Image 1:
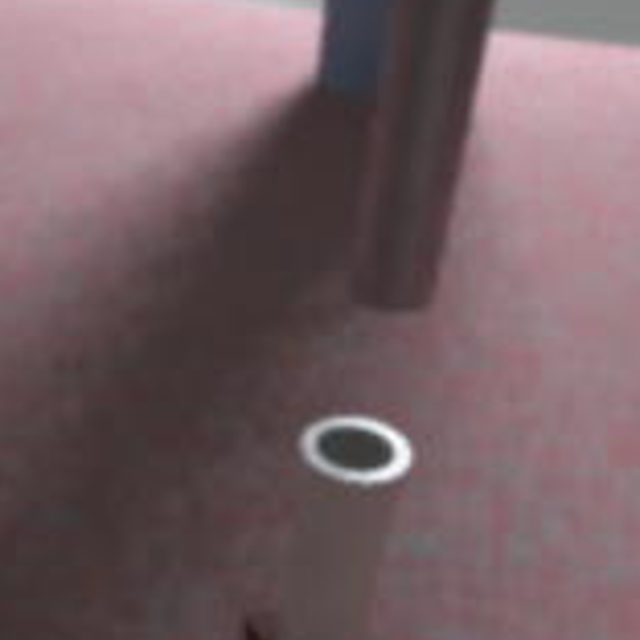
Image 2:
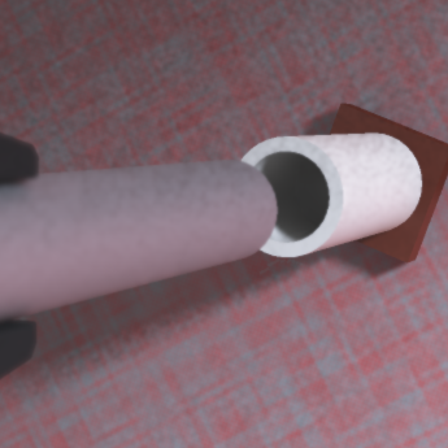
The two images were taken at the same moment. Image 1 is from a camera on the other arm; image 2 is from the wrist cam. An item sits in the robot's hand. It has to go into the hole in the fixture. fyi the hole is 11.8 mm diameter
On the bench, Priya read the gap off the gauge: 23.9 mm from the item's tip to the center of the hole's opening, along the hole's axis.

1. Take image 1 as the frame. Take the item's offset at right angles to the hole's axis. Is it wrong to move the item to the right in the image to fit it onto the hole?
Yes
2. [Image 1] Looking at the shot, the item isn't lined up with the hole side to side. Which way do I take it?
Left
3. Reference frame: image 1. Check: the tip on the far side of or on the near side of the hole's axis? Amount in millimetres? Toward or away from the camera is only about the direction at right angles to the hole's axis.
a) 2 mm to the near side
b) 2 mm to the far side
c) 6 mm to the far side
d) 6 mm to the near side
b
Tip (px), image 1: (391,293)
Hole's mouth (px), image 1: (355,448)
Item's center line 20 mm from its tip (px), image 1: (418,143)
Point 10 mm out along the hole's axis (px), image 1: (365,389)
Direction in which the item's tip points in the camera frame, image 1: [-0.06, 0.82, 0.57]
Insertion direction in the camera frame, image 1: [-0.06, 0.82, 0.57]
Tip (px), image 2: (229,209)
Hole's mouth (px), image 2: (286,196)
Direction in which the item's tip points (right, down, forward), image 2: [0.23, 0.01, 0.97]
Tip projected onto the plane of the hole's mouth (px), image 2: (302,197)
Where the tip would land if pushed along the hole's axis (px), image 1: (365,442)
